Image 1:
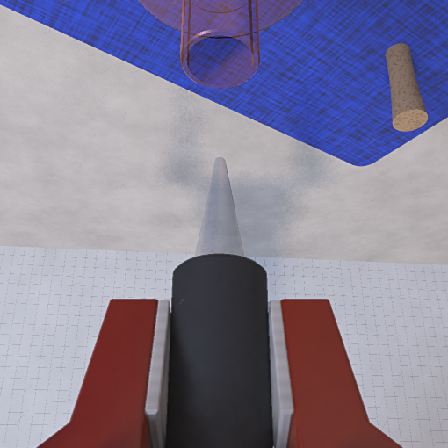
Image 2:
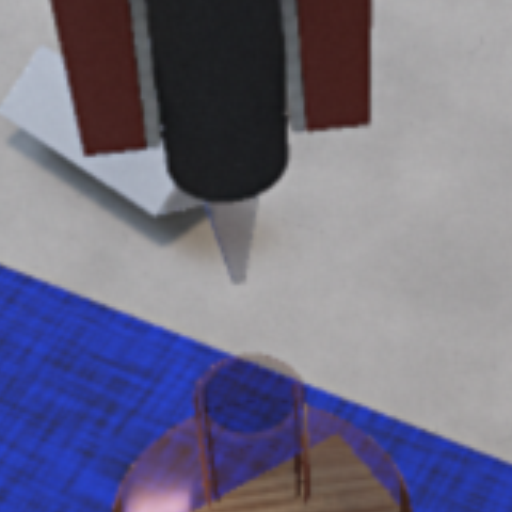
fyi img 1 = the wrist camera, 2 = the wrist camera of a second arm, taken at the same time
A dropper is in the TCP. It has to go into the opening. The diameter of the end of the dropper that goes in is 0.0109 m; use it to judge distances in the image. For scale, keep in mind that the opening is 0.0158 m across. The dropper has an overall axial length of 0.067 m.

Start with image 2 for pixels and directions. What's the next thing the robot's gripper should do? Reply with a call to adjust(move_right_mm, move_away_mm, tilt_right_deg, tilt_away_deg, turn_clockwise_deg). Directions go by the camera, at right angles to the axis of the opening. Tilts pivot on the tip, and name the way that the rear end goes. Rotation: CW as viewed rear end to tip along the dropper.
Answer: adjust(0.0, -0.8, 0, 0, 0)
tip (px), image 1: (220, 160)
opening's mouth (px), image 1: (220, 61)
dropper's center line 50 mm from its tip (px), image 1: (219, 398)
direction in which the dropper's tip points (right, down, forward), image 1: [0.00, -0.91, 0.42]
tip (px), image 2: (238, 279)
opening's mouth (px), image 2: (249, 395)
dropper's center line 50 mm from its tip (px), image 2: (216, 37)
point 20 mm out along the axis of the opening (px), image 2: (242, 319)
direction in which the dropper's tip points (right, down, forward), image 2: [0.08, 0.59, 0.80]
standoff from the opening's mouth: 0.0286 m
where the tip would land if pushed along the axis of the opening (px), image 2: (248, 392)
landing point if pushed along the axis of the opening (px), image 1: (220, 59)
